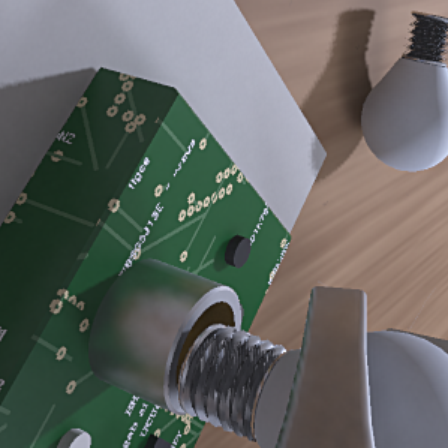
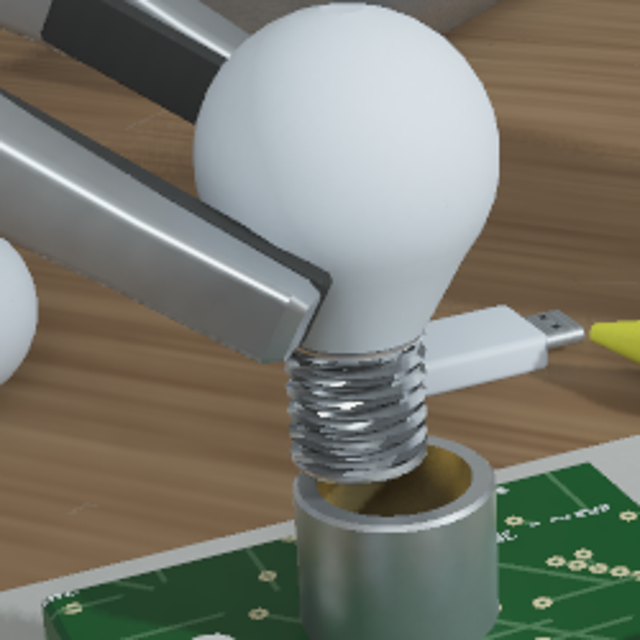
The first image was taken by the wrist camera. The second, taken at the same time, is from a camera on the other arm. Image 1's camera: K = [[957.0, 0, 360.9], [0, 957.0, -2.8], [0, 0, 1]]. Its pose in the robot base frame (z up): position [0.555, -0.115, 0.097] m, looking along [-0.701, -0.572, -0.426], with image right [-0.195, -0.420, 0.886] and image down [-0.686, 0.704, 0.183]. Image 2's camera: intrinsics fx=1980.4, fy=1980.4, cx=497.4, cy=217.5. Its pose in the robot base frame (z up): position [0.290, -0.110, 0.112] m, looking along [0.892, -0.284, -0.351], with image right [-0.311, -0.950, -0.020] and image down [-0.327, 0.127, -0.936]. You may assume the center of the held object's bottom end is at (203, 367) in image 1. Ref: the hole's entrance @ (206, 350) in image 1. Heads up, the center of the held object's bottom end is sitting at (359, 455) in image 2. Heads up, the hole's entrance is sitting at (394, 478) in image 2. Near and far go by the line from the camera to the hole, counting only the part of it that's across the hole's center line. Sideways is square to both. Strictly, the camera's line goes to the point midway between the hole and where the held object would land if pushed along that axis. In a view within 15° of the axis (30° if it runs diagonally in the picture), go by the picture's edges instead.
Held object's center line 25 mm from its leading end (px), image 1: (372, 434)
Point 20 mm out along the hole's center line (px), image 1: (335, 404)
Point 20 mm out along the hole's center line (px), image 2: (385, 259)
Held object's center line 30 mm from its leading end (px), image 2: (345, 117)
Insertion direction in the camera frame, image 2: [0.02, 0.94, 0.35]
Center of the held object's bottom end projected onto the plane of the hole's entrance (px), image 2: (360, 473)
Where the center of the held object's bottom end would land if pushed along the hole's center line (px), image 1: (192, 362)
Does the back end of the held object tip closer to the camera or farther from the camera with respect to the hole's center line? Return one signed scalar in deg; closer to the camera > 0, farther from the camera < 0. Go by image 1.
1
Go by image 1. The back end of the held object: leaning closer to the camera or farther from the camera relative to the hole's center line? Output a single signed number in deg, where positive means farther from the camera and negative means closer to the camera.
-1
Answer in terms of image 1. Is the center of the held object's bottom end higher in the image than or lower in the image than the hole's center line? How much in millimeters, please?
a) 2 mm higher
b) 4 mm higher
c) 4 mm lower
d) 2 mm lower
d
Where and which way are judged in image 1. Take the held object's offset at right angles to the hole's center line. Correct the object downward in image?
No
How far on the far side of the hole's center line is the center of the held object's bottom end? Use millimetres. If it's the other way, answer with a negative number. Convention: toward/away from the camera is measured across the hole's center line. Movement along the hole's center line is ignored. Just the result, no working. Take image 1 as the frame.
-2
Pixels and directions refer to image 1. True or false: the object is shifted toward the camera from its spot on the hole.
True
